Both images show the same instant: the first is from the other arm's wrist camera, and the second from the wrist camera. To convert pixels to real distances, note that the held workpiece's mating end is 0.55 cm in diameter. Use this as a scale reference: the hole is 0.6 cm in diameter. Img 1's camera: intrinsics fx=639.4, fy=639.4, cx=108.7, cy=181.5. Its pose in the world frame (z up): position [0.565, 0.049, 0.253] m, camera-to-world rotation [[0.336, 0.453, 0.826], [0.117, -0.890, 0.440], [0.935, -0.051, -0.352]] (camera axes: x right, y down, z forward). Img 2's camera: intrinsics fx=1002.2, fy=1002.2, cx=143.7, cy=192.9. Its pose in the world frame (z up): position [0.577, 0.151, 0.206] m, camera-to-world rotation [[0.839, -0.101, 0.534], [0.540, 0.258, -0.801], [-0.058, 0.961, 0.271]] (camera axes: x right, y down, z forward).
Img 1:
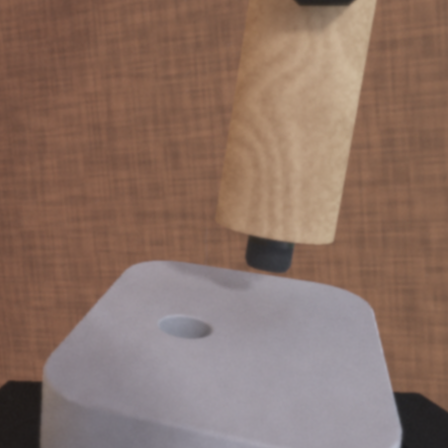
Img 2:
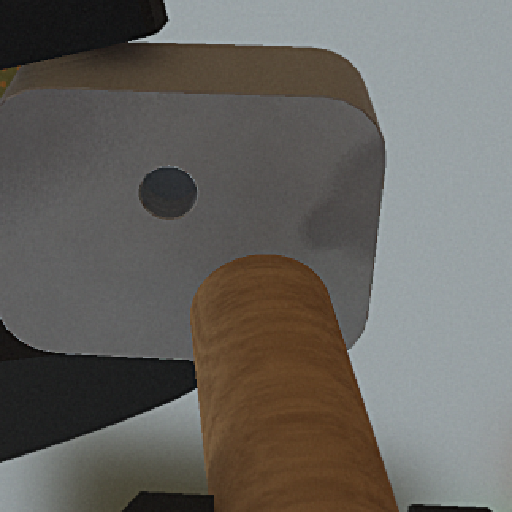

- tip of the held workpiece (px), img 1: (266, 267)
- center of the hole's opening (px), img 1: (185, 326)
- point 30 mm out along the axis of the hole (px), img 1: (209, 57)
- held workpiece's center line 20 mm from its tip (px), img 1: (294, 103)
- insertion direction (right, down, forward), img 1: [-0.06, 0.98, 0.21]
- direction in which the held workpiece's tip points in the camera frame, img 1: [-0.13, 0.98, 0.12]
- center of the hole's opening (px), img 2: (168, 193)
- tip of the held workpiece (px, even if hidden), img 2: (254, 287)
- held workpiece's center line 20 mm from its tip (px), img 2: (282, 417)
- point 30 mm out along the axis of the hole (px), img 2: (144, 358)
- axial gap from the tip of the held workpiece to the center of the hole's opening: 5.3 mm
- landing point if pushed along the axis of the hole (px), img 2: (254, 262)
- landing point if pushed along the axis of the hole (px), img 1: (262, 307)
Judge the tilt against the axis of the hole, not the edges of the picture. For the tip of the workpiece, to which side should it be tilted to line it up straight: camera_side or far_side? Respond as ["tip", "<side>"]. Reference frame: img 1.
["tip", "far_side"]
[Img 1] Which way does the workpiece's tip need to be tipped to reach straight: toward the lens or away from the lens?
Away from the lens, by 6°.
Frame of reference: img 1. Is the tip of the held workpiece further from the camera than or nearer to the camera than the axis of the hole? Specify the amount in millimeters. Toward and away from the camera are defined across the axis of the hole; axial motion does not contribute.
8.6 mm further
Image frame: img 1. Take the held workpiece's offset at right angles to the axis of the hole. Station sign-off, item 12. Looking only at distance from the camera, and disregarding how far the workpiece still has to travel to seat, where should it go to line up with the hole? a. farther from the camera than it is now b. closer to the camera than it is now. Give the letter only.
b
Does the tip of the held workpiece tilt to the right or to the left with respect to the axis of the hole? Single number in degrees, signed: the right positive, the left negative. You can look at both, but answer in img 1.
-3
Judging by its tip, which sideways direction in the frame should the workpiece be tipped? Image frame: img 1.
Right
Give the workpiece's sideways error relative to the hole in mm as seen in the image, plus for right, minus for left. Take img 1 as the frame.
+8.6 mm
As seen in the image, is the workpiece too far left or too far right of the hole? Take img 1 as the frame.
Too far right
